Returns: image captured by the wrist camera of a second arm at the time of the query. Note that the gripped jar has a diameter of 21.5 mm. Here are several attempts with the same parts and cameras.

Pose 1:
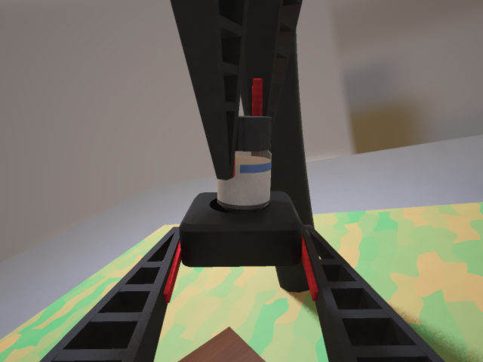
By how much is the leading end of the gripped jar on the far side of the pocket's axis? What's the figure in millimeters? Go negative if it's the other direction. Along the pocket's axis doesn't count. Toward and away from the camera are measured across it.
-4.9
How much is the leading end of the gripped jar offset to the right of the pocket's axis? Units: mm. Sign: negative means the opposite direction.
1.4
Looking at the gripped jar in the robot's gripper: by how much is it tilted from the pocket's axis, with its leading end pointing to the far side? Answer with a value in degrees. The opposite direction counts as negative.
-1
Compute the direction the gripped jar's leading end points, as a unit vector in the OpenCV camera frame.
[-0.02, 0.97, 0.25]

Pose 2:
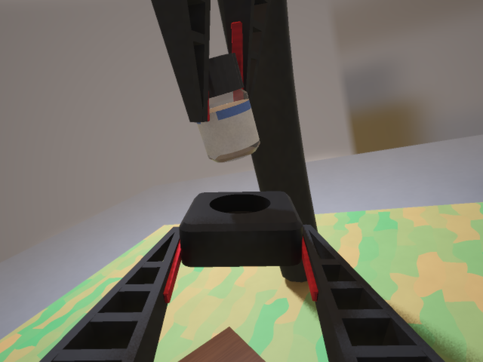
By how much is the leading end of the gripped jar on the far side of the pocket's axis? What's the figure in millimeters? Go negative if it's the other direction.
-2.6
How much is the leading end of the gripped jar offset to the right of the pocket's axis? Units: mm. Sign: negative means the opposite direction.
-1.4
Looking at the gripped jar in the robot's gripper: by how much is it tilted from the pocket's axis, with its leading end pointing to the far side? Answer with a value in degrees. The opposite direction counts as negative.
5
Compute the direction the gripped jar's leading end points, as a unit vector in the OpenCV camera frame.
[0.27, 0.90, 0.34]

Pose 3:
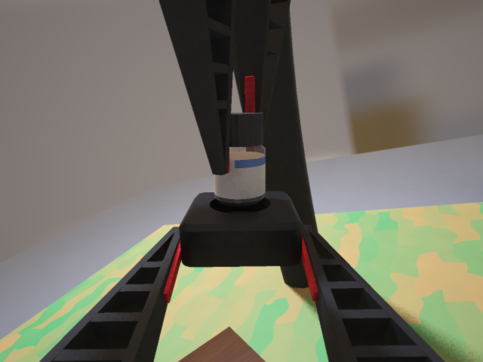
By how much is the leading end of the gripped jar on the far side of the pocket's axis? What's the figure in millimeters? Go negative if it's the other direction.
0.0
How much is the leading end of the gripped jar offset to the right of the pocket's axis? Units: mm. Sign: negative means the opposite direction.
0.0
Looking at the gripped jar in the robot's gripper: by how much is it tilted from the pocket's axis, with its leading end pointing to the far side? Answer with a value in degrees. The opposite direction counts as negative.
0
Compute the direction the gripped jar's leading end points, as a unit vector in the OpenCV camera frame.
[0.02, 0.96, 0.27]

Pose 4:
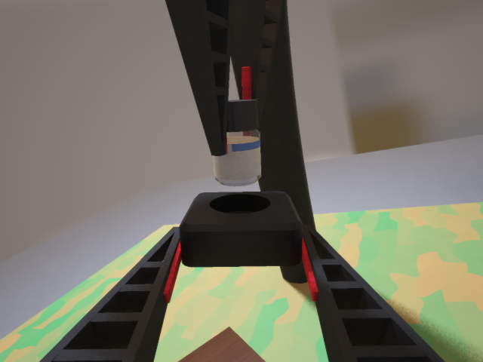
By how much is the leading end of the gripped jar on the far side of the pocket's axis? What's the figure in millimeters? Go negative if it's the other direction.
13.1
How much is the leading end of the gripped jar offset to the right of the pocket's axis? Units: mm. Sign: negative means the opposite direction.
-0.6
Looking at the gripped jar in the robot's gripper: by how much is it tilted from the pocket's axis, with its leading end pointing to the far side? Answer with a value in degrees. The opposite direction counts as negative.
3
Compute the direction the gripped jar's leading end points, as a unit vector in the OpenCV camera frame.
[0.04, 0.95, 0.31]

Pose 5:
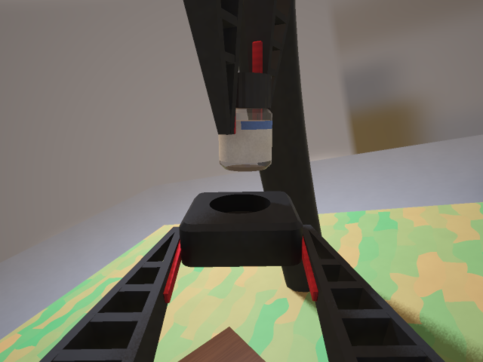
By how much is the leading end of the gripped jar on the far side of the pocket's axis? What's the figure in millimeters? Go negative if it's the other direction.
-0.5
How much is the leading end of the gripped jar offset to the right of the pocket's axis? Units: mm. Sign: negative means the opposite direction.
2.6
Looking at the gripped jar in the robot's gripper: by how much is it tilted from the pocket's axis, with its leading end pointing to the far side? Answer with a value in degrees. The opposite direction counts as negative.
-2
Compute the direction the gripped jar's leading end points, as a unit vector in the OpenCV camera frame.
[0.00, 0.97, 0.23]

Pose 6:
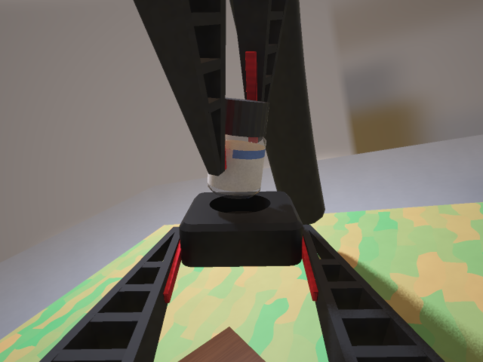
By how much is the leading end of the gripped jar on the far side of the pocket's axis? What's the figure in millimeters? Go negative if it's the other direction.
-5.2
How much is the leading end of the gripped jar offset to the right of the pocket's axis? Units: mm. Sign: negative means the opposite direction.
-2.6
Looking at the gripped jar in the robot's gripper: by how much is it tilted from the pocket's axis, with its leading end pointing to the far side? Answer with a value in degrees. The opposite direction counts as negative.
3
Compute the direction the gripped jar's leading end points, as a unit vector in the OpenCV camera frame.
[-0.10, 0.95, 0.30]

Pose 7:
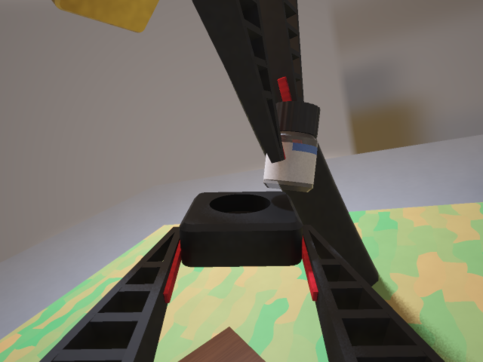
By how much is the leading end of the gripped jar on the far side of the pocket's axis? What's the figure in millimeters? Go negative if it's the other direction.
4.3
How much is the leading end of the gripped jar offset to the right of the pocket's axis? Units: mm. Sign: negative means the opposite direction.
20.4
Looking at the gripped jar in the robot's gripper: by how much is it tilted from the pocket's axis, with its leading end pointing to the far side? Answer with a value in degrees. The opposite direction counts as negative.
-16
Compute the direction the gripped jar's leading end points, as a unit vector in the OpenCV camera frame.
[-0.11, 0.99, 0.00]
